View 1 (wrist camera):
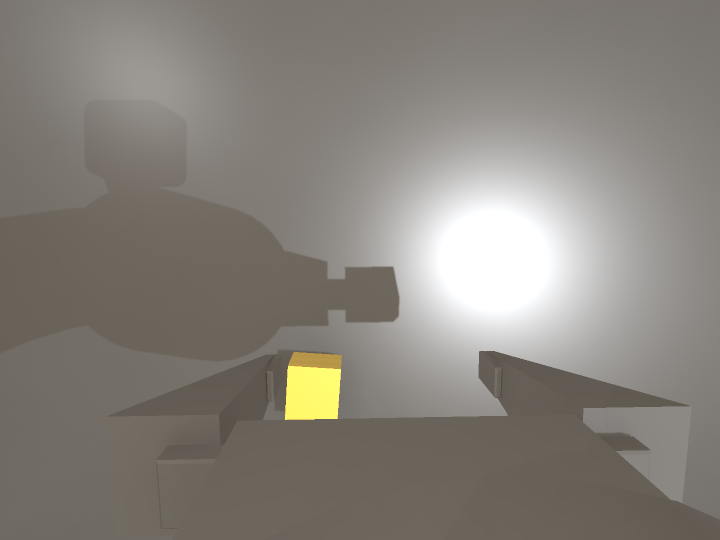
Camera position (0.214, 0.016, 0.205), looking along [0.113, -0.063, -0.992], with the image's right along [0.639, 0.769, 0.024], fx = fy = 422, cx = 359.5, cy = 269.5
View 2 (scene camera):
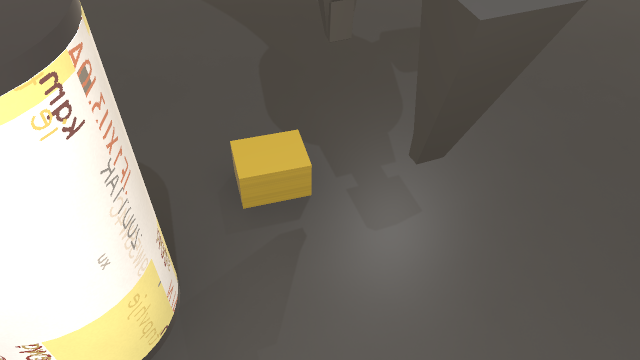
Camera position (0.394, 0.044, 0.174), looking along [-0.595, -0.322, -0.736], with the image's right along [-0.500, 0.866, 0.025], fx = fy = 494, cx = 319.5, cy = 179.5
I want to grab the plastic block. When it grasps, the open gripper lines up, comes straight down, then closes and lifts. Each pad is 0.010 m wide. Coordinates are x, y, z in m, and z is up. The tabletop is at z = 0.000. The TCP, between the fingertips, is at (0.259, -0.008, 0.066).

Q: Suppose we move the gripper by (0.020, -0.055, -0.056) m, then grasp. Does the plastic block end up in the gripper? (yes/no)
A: yes

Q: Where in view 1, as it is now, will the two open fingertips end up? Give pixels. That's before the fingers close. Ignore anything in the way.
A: (242, 426) and (379, 424)

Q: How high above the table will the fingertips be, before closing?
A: 0.010 m

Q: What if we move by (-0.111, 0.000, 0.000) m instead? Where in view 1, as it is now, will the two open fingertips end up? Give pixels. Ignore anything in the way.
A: (46, 104) and (263, 104)

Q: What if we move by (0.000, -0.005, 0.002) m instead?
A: (269, 378) and (467, 375)

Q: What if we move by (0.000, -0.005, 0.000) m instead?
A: (270, 376) and (466, 373)
